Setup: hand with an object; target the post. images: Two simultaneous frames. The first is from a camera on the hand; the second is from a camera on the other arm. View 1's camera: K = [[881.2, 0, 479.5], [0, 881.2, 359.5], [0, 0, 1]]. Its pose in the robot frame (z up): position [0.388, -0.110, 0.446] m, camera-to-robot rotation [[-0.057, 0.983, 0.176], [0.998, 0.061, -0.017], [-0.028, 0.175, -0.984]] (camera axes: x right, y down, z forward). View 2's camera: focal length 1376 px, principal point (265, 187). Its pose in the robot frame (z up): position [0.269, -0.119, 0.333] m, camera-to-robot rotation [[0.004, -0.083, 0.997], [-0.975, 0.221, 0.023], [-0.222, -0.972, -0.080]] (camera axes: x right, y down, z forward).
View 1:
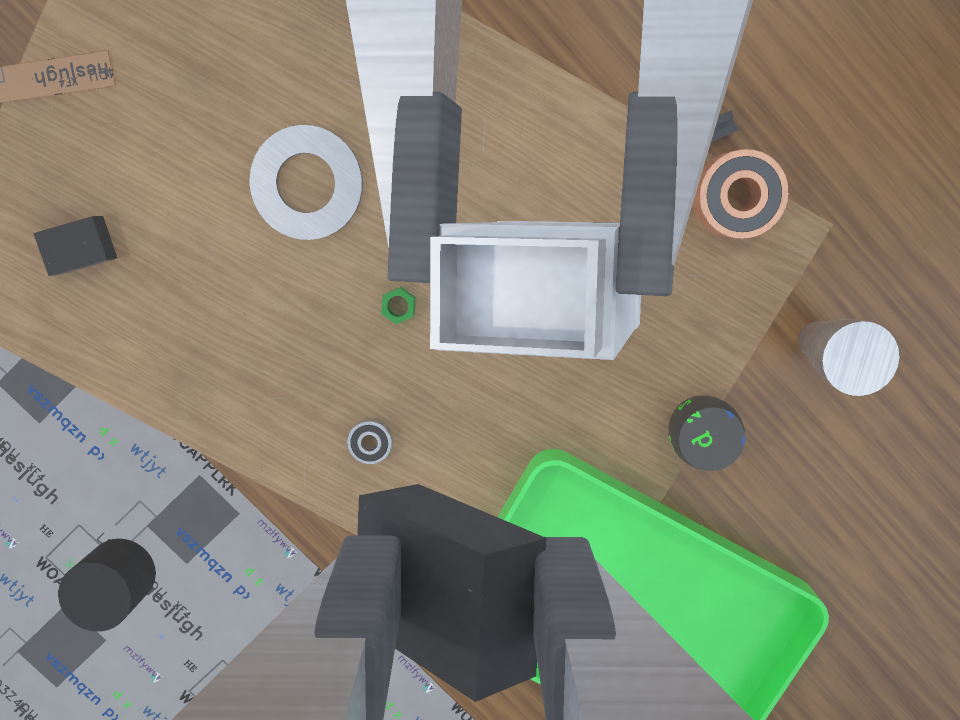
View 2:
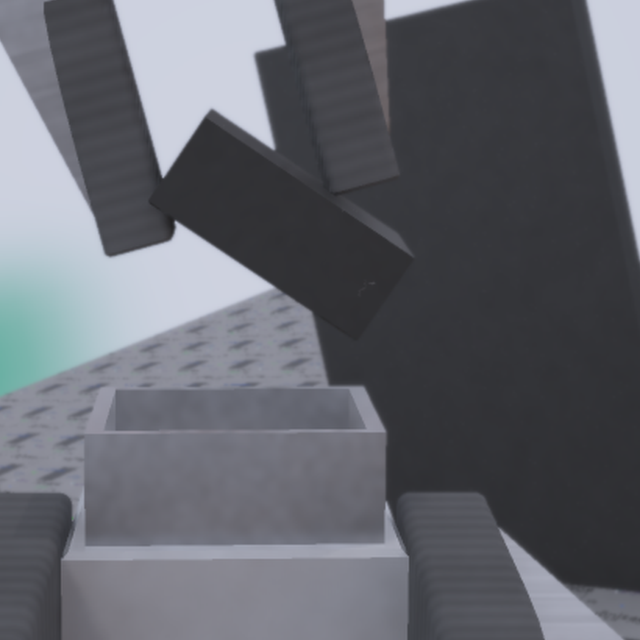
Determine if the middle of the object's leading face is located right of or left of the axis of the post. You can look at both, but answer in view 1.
Left
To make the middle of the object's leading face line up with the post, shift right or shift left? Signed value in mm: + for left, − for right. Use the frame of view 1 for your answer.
-4
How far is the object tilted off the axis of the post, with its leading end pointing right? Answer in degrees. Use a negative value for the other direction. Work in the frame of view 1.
+34
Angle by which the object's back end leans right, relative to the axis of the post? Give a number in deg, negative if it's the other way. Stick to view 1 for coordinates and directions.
-34
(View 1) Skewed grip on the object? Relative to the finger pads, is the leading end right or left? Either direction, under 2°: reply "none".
Right
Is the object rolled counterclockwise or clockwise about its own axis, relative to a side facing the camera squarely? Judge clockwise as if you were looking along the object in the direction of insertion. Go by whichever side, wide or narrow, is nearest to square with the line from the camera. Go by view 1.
Clockwise
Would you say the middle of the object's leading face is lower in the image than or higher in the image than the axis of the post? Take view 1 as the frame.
Lower
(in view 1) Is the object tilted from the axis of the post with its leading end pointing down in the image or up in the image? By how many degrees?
Down, 3°
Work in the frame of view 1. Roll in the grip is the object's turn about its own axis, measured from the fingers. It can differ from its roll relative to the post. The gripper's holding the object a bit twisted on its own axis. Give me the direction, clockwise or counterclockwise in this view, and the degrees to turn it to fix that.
Counterclockwise, 4°
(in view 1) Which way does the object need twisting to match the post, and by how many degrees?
Counterclockwise, 2°
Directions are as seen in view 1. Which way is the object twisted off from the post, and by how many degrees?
Clockwise, 2°
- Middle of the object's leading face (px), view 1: (474, 573)
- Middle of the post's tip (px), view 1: (511, 296)
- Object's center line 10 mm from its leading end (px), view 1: (426, 587)
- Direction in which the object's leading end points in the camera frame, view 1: [0.75, -0.06, 0.66]
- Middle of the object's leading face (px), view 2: (253, 258)
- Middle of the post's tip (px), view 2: (234, 408)
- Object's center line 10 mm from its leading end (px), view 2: (295, 195)
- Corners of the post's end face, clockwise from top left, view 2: (100, 387), (363, 386), (386, 432), (84, 434)
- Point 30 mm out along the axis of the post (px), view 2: (234, 105)
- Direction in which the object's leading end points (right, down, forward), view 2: [-0.56, 0.82, 0.09]
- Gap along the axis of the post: 9 mm
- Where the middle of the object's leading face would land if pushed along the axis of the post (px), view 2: (252, 325)
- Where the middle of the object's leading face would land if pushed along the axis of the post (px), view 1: (487, 553)
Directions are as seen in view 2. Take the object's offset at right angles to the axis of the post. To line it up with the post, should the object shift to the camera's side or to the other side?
the camera's side
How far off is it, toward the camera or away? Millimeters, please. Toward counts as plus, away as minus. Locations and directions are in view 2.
-45 mm
